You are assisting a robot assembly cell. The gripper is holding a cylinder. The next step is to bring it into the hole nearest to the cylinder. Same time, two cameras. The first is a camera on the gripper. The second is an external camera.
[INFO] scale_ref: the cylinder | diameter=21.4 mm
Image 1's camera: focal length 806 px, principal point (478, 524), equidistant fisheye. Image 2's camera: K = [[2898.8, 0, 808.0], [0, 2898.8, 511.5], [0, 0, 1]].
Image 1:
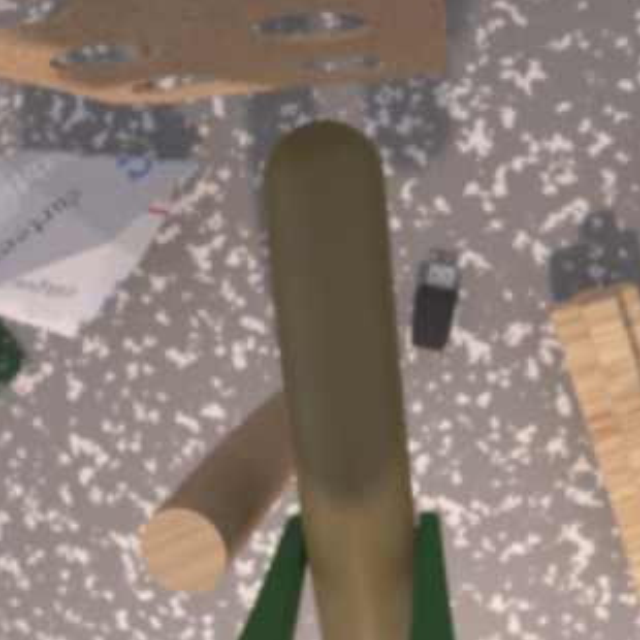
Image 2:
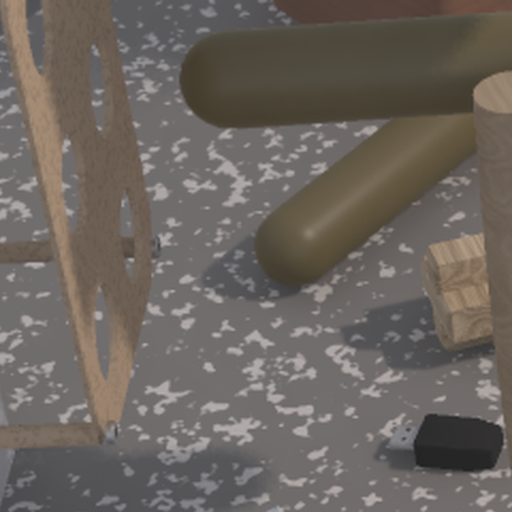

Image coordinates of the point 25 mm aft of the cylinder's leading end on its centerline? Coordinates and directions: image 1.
(330, 262)
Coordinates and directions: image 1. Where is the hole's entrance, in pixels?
(310, 28)
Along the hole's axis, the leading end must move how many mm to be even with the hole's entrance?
17.0 mm
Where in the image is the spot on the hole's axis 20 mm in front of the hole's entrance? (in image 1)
(312, 138)
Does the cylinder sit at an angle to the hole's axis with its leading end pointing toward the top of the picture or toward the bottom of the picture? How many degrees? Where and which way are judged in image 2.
down, 2 degrees
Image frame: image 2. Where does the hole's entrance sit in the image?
(101, 88)
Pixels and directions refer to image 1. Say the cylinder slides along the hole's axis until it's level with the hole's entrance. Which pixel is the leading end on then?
(317, 28)
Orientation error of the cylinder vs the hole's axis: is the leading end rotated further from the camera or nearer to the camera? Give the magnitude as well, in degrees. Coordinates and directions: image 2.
nearer, 2 degrees
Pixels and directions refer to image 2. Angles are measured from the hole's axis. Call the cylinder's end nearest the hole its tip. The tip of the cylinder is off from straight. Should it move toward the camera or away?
away
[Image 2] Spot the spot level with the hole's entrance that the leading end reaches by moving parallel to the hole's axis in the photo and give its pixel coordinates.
(102, 86)
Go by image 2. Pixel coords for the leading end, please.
(181, 83)
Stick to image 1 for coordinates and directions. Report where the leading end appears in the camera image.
(318, 121)
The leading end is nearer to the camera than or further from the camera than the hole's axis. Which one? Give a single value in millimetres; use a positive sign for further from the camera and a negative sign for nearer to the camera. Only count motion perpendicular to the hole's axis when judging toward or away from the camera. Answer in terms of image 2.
1.0
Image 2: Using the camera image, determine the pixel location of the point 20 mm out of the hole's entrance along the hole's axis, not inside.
(194, 84)
